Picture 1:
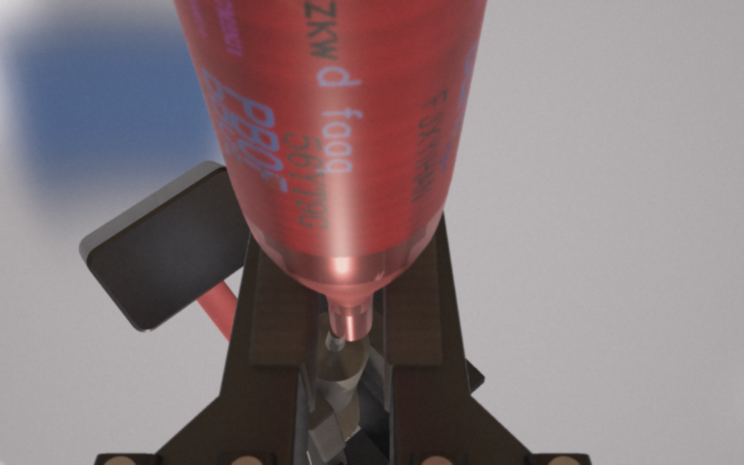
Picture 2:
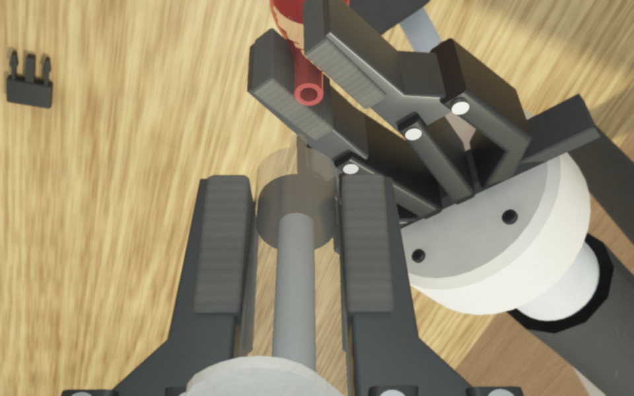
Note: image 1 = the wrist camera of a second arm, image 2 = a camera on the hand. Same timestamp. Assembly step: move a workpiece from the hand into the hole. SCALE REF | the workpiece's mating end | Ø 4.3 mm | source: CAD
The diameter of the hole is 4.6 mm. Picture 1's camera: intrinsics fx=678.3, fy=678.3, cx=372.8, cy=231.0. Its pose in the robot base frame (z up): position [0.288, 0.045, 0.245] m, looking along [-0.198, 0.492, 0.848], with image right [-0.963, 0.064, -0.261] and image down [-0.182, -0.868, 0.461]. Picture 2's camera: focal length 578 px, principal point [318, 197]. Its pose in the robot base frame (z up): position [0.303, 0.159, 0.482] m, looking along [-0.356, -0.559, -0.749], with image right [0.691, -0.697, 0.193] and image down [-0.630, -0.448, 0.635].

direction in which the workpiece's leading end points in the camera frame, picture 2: [-0.01, -0.68, 0.74]
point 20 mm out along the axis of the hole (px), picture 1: [353, 357]
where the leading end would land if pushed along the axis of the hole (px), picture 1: [332, 282]
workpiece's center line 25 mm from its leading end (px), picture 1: [332, 357]
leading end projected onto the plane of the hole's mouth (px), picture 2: [299, 69]
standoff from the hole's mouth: 24.3 mm
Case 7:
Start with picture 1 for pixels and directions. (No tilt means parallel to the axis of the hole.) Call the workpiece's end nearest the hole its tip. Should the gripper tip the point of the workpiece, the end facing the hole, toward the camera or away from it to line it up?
Away from it
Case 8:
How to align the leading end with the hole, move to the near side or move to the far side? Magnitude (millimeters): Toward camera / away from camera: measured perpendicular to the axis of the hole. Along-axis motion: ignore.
near side, 7.7 mm
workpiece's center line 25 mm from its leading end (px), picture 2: [296, 221]
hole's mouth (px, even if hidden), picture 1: [351, 321]
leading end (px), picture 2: [298, 139]
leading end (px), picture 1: [337, 330]
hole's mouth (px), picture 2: [308, 94]
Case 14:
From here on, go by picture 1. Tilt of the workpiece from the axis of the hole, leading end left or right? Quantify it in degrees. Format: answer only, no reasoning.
right, 5°
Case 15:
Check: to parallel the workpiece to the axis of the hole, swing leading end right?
no
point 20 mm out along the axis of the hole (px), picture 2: [308, 150]
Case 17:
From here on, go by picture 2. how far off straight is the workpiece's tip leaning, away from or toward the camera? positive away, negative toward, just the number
+8°
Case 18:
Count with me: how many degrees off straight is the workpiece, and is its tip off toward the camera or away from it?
8 degrees, away from the camera.
